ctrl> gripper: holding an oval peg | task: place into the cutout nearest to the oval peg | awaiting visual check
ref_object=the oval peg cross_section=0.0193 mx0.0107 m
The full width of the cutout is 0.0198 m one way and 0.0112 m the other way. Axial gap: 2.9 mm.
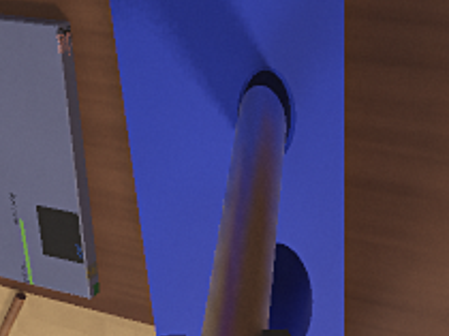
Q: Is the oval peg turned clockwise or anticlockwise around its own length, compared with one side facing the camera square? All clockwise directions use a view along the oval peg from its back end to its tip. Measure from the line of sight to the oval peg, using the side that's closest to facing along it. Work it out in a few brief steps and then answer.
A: Across its tip, its midline runs from (241, 124) to (283, 123)
Square to the camera, that would run from (241, 120) to (283, 126)
So it's rolled about 10° anticlockwise
Answer: Anticlockwise
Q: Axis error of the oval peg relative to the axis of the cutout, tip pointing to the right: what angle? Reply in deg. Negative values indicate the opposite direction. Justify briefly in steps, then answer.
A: Tip at (262, 123)
50 mm back along its center line: (242, 274)
If it were straight, that would be at (269, 200)
The difference has a component of 26.3 px to the left
At about 5.66 px/mm, that's 26.3 / 5.66 = 4.6 mm
Its back end leans asin(4.6 / 50) = 5° that way, so its tip points to the right
Answer: 5
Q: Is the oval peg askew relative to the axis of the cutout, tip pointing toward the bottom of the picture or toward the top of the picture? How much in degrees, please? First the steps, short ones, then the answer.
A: Tip at (262, 123)
50 mm back along its center line: (242, 274)
If it were straight, that would be at (269, 200)
The difference has a component of 79.2 px toward the bottom of the picture
At about 5.29 px/mm, that's 79.2 / 5.29 = 15.0 mm
Its back end leans asin(15.0 / 50) = 17° that way, so its tip points toward the top of the picture
Answer: 17° up
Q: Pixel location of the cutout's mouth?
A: (266, 116)
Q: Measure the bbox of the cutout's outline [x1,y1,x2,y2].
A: [242, 71, 291, 158]
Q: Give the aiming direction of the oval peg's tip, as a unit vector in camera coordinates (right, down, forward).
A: [0.07, -0.74, 0.66]
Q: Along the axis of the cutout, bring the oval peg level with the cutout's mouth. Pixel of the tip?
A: (262, 120)
